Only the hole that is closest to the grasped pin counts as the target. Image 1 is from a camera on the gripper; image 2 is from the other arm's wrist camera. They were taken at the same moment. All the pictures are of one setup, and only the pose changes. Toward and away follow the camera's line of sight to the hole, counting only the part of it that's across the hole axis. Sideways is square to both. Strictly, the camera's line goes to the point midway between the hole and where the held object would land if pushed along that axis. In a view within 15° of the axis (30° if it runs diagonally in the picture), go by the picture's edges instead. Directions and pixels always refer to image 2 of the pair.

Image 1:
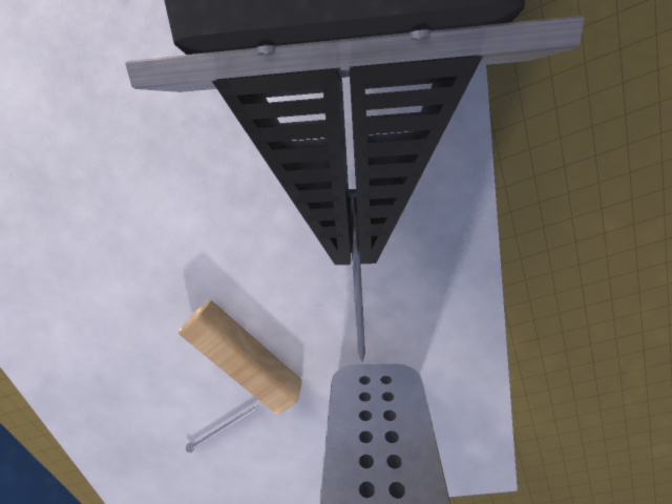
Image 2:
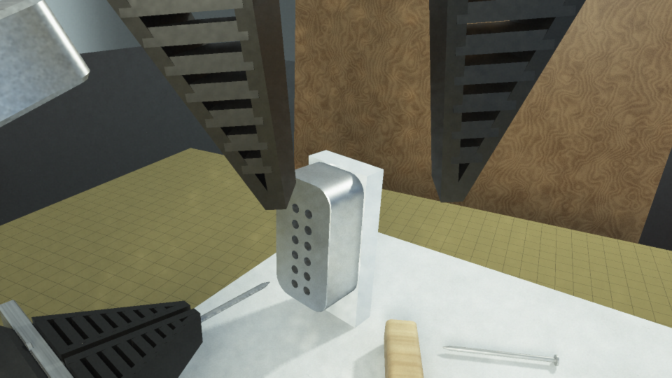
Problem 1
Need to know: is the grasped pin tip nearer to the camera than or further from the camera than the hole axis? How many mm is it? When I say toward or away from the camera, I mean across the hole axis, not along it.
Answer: 0 mm

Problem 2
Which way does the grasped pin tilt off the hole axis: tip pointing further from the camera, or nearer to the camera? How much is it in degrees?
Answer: 0°

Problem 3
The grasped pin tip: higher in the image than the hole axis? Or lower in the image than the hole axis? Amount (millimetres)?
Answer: 0 mm
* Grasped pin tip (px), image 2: (269, 281)

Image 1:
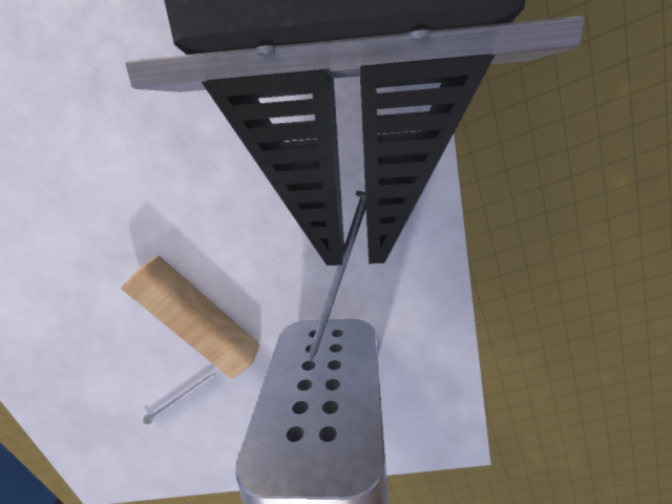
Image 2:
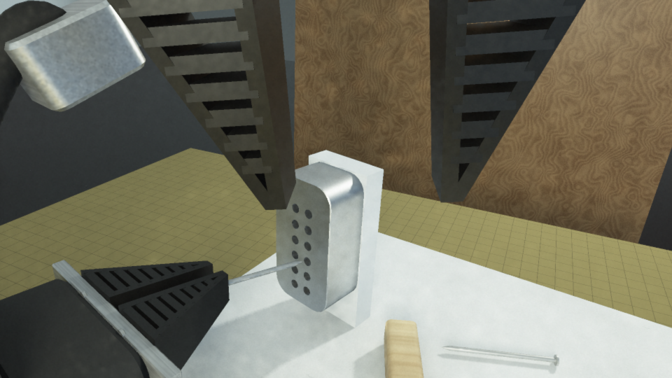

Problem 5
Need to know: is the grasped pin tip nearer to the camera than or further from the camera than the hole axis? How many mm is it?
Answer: 0 mm

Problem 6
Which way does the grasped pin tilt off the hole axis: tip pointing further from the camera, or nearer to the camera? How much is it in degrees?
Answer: 18° nearer

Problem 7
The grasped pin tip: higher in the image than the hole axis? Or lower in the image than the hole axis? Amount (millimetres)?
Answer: 1 mm higher
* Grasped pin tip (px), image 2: (302, 261)

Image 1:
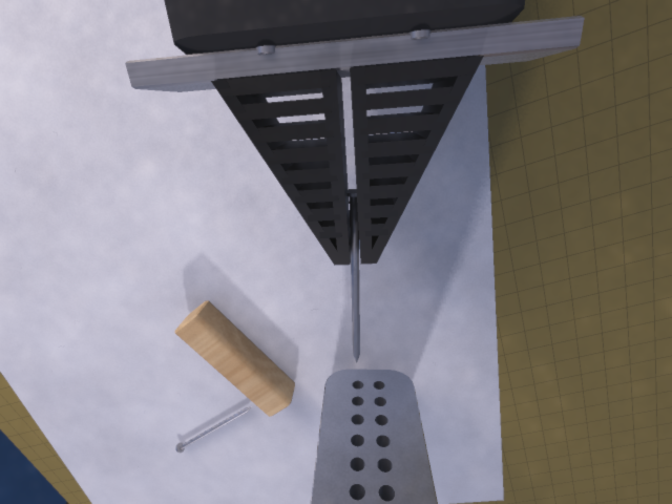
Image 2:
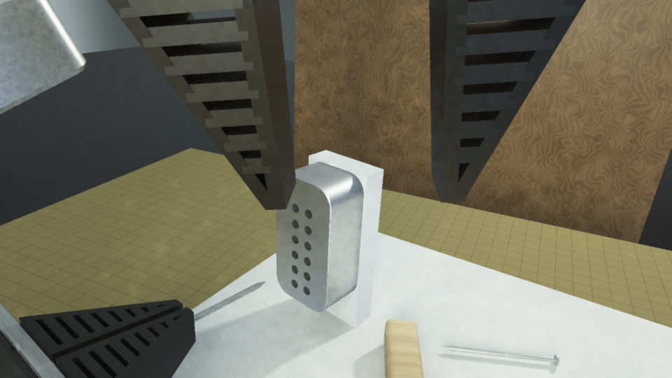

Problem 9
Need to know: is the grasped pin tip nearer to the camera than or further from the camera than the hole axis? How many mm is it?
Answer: 1 mm nearer

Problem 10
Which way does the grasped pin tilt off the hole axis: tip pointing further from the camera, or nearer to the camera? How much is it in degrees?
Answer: 1° further

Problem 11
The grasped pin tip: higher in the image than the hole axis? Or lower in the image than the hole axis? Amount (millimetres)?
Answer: 1 mm higher
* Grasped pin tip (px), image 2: (264, 281)
